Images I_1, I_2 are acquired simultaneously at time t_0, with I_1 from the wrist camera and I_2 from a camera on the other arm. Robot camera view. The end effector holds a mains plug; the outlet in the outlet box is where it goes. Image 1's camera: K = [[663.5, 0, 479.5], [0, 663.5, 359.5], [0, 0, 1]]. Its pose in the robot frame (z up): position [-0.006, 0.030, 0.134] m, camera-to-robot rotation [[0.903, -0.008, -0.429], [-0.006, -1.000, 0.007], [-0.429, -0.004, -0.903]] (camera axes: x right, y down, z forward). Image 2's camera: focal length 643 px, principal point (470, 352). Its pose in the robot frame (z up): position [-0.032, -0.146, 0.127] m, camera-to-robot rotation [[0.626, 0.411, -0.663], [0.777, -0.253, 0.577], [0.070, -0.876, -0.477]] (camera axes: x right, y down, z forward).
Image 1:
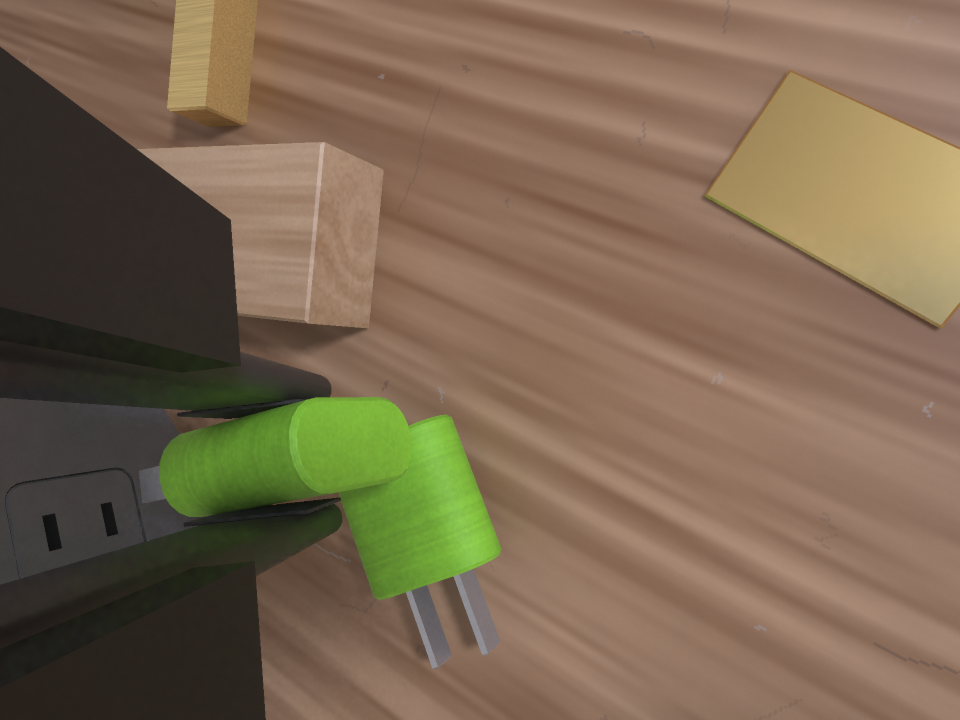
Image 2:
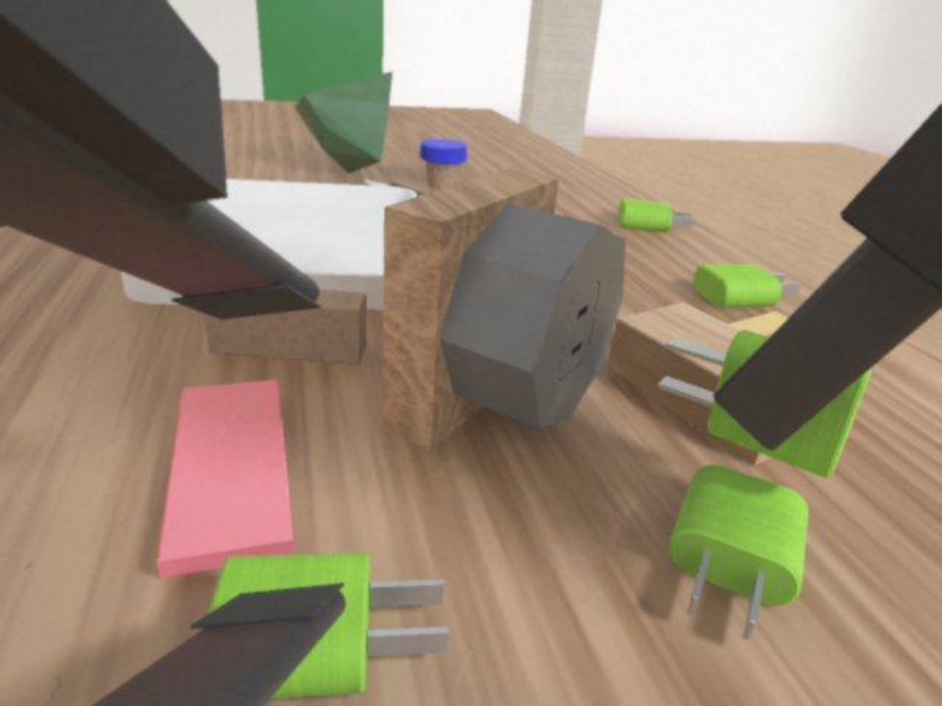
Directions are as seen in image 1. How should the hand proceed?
Swing the mains plug's tail end 5° up in the image and 3° away from the camera, pivoting on its tip. Turn it 3° counterclockwise, as seen from its tail end. Shift the mains plug 0.19 cm down in the image and 0.26 cm towards the camera. Then guide it straight in.
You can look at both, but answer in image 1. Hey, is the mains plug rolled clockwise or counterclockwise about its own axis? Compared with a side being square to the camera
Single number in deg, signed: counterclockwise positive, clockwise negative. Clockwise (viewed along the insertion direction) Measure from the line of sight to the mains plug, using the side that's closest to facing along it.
-4
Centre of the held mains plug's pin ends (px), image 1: (171, 482)
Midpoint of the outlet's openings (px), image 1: (81, 525)
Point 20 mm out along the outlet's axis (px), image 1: (142, 503)
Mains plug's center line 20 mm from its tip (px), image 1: (240, 467)
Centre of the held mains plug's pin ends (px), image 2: (665, 362)
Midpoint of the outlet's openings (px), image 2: (579, 330)
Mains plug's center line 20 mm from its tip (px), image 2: (734, 385)
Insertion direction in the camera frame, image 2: [-0.84, -0.31, 0.45]
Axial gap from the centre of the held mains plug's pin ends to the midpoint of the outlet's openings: 2.68 cm
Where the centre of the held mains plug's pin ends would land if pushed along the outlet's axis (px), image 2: (581, 334)
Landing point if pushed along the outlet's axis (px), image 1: (90, 513)
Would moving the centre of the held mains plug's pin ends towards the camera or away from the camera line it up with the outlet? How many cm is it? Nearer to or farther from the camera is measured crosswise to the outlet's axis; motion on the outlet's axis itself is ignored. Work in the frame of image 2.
0.30 cm towards
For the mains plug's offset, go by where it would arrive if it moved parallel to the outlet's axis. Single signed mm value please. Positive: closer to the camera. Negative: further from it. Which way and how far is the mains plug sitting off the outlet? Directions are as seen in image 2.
-3.0
